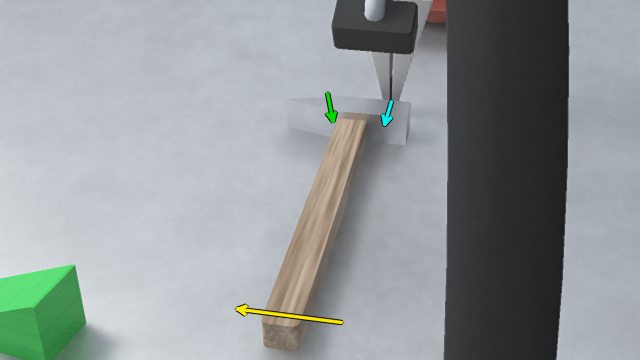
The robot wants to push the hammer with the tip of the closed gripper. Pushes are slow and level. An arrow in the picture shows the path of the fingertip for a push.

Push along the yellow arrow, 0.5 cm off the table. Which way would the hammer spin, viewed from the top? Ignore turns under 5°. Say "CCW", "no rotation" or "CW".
CW
